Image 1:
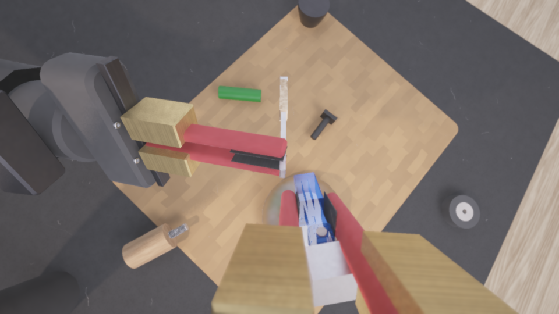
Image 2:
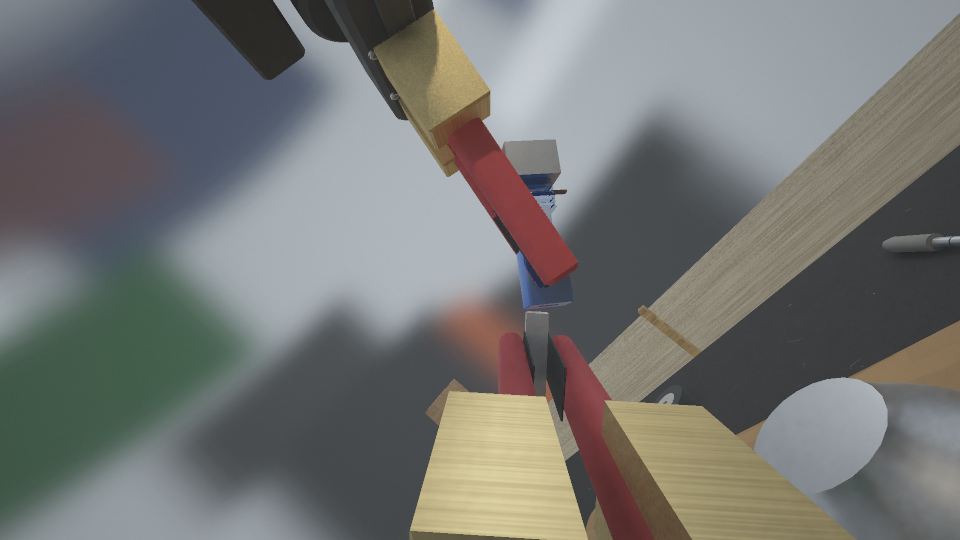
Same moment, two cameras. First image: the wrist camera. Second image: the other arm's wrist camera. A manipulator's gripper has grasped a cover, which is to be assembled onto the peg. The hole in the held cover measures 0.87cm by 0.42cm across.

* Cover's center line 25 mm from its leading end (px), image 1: [312, 211]
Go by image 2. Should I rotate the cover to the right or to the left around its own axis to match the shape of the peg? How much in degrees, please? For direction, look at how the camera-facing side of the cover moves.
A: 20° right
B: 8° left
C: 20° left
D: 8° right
B
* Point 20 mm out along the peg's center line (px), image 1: [282, 199]
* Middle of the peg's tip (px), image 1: [282, 174]
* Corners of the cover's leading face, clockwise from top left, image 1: [293, 175], [314, 171], [315, 192], [295, 195]
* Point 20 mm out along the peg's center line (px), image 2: [539, 258]
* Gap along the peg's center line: 0.0026 m
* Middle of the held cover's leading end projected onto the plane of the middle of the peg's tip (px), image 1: [304, 181]
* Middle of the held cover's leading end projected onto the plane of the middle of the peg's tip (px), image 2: [548, 311]
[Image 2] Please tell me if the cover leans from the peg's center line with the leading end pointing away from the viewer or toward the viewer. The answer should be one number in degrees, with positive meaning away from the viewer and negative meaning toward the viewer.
-5
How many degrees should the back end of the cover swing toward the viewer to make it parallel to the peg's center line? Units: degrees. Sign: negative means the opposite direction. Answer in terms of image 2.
5
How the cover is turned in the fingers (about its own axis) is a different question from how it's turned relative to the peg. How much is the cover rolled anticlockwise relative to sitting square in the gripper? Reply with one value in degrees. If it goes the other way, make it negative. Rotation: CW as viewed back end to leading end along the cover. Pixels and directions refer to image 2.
9
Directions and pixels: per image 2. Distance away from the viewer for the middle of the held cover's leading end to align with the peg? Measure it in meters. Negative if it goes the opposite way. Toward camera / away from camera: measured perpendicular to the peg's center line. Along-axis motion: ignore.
-0.0158
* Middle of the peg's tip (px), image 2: [537, 311]
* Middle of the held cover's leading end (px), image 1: [304, 184]
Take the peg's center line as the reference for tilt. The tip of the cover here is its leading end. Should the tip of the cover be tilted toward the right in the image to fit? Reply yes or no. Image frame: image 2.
no
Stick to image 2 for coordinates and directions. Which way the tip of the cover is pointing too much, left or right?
It points too much to the right.
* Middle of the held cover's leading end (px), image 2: [548, 305]
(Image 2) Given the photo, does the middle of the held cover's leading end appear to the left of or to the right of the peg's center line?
Right
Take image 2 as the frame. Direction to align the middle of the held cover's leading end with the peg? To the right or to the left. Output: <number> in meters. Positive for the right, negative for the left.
-0.0042
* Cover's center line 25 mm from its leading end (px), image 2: [539, 247]
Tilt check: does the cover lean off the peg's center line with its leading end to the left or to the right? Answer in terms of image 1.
Left
